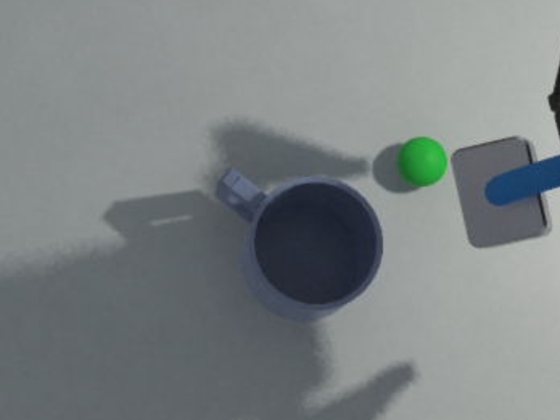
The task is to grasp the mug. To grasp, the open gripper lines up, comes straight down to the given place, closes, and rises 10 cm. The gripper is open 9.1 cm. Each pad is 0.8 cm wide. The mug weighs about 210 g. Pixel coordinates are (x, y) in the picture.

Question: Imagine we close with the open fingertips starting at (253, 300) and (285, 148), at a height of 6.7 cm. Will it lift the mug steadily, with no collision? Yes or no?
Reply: Yes
